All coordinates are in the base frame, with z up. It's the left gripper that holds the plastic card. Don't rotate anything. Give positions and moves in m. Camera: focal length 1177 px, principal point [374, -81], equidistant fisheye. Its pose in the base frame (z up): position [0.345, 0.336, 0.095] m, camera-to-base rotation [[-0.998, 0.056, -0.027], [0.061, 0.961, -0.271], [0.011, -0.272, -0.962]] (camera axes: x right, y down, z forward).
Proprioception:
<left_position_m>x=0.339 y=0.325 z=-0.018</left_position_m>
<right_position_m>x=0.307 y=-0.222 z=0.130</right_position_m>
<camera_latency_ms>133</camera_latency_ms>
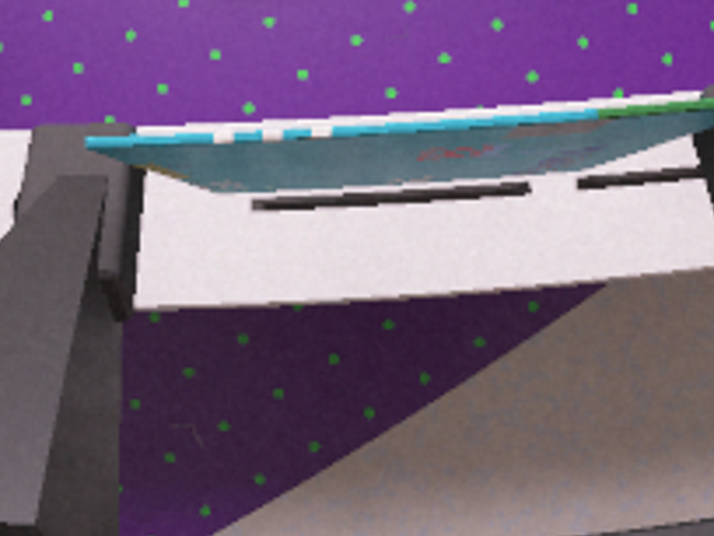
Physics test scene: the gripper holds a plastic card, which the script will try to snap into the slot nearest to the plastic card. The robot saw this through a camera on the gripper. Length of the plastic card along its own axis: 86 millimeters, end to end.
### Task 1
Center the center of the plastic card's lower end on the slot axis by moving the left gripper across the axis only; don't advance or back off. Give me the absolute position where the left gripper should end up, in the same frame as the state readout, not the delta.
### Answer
x=0.339 y=0.325 z=-0.018
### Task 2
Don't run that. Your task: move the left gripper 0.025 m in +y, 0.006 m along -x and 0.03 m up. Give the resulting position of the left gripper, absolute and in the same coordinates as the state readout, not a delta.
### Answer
x=0.333 y=0.350 z=0.012
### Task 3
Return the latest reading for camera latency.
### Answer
133 ms
